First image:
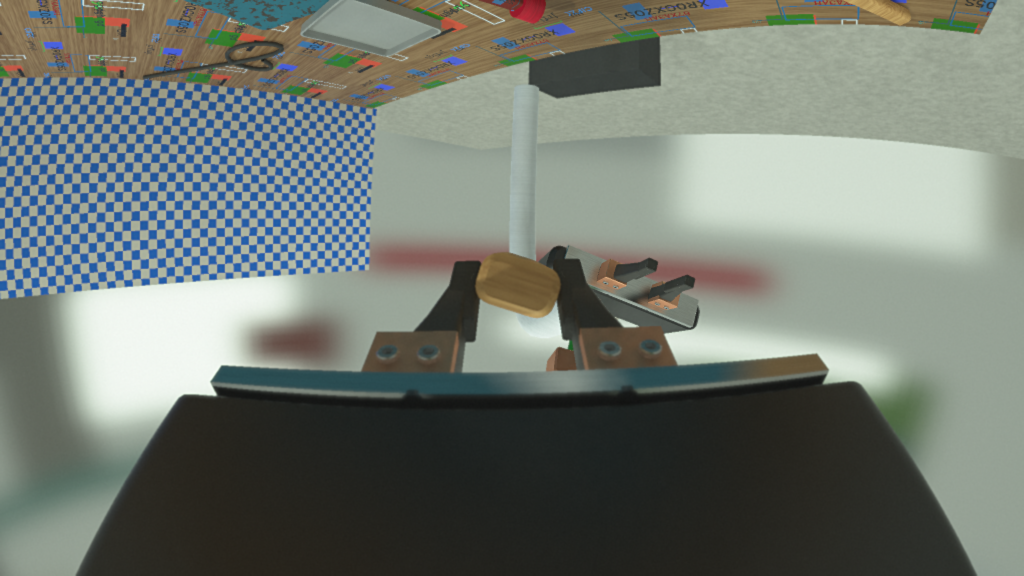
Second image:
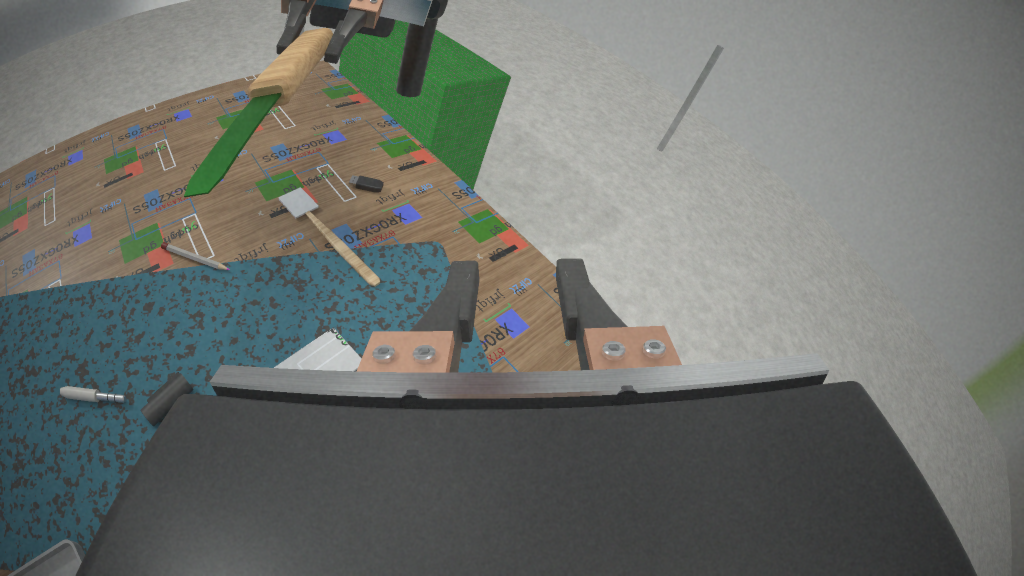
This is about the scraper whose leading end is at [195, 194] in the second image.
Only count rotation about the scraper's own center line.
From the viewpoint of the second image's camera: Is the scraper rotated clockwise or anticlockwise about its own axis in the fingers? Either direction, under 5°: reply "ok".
anticlockwise
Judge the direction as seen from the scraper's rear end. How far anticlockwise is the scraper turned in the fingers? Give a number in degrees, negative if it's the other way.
-19
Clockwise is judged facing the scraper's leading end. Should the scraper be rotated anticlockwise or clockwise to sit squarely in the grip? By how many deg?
19° clockwise
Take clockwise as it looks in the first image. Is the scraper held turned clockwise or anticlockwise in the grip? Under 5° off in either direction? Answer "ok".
clockwise
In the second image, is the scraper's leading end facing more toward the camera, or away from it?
toward
